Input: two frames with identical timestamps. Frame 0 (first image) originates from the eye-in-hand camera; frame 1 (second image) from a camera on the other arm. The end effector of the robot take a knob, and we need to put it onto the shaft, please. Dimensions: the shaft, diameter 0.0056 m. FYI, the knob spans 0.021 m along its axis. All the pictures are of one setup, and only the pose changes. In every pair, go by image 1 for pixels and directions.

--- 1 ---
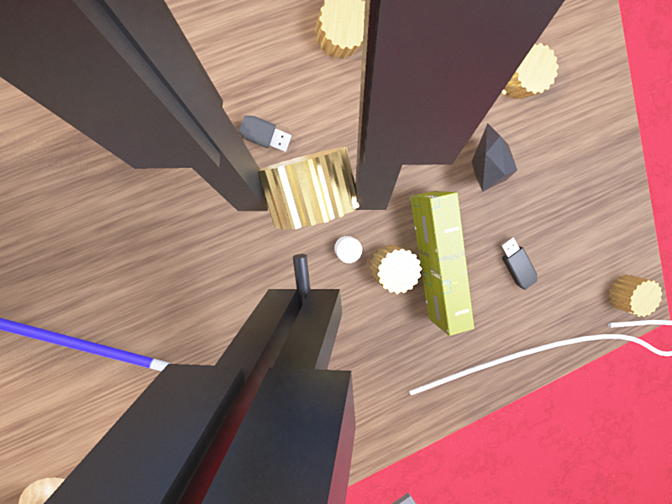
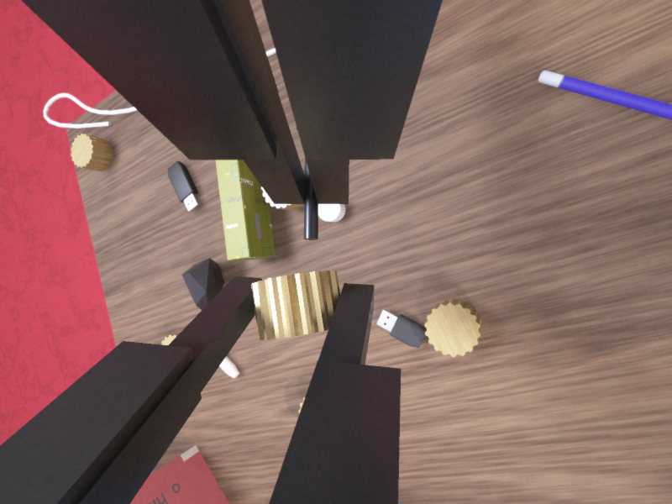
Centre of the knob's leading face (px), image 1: [316, 214]
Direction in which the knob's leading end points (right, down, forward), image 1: [0.24, 0.92, 0.31]

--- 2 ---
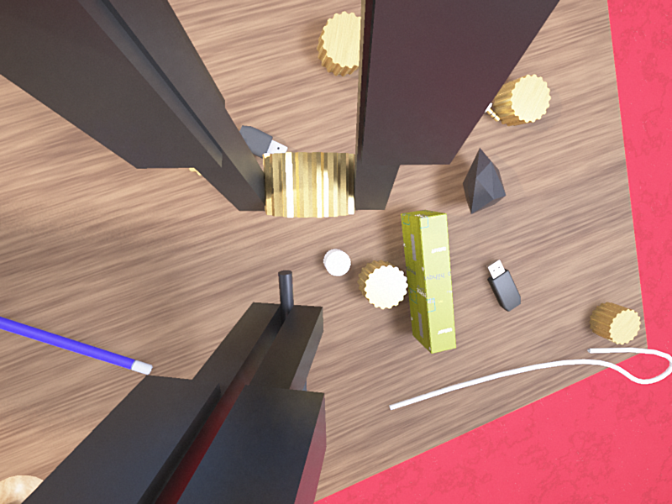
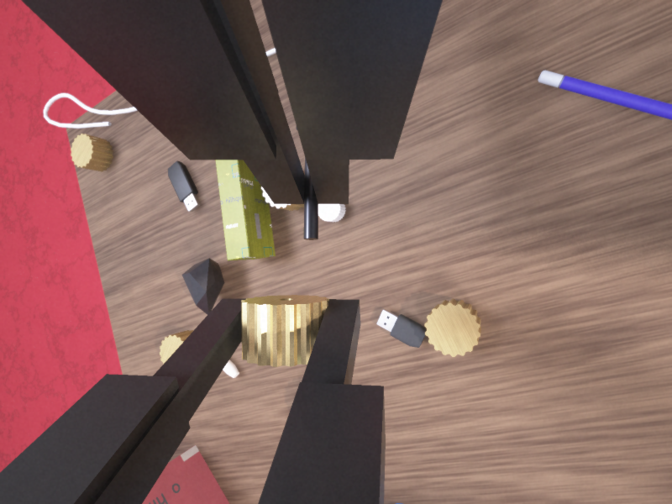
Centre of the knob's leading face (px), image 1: [310, 212]
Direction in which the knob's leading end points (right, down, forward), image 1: [0.01, 0.98, 0.21]

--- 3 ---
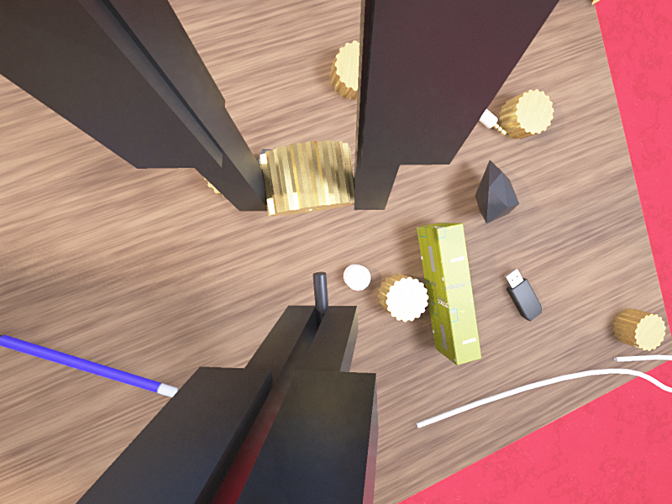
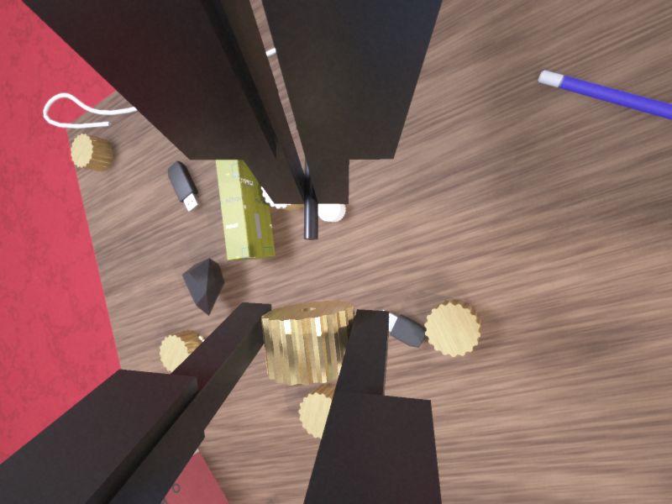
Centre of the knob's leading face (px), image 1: [313, 209]
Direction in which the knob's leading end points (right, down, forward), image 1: [0.15, 0.99, 0.06]
